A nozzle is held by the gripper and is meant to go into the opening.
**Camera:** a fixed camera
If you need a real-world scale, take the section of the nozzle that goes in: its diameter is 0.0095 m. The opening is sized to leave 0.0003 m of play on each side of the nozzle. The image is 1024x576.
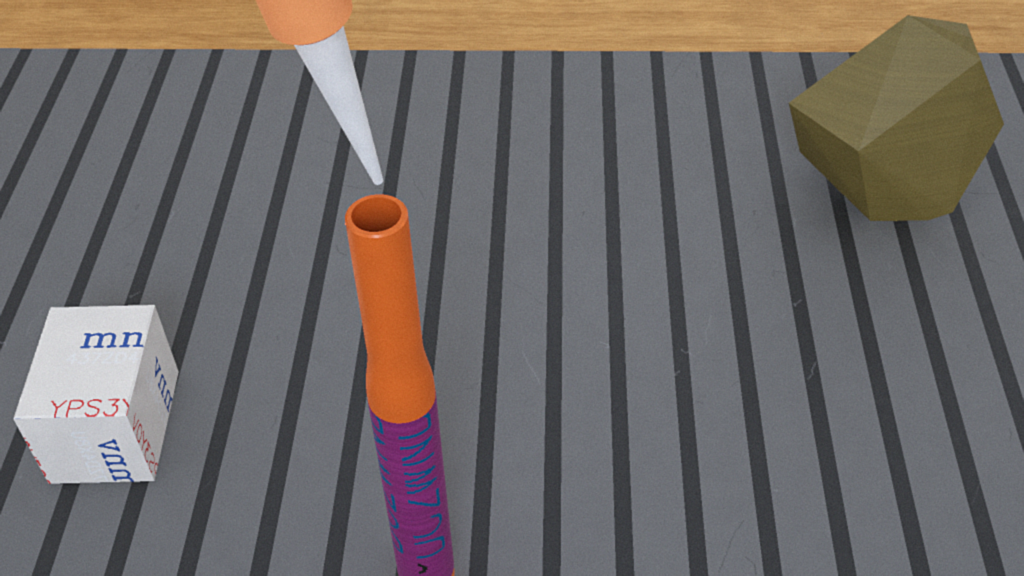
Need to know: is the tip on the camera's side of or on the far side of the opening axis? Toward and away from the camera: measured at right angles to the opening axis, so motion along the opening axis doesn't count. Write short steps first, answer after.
Tip at [378, 181], opening at [376, 214]
Gap along the axis ≈ 10.2 mm
Pushed straight in, it lands at [383, 219]
Its miss has a component of 5.7 px towards the camera
Scale that way ≈ 3.45 px/mm
Offset = 5.7 / 3.45 = 1.7 mm
Answer: camera's side
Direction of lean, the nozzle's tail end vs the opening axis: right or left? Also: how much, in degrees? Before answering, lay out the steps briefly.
Tip at [378, 181]
30 mm back along its center line: [330, 64]
If it were straight, that would be at [361, 52]
The difference has a component of 32.0 px left
At about 5.81 px/mm, that's 32.0 / 5.81 = 5.5 mm
Its tail end leans asin(5.5 / 30) = 11° that way, so its tip points right
Answer: left, 11°
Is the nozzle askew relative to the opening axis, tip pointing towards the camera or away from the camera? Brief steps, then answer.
If it were straight, the nozzle would be seen about 48° from end-on
It's seen about 46° from end-on
Its tail end leans 48 - 46 = 2° towards the camera, so its tip points away from the camera
Answer: away
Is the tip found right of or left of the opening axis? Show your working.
Tip at [378, 181], opening at [376, 214]
Gap along the axis ≈ 10.2 mm
Pushed straight in, it lands at [383, 219]
Its miss has a component of 6.7 px right
Scale that way ≈ 5.06 px/mm
Offset = 6.7 / 5.06 = 1.3 mm
Answer: right
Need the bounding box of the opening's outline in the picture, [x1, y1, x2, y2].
[351, 197, 401, 231]
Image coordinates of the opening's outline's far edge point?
[373, 197]
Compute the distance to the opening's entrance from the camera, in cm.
23.9 cm
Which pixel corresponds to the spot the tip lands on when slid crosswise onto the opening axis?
[370, 176]
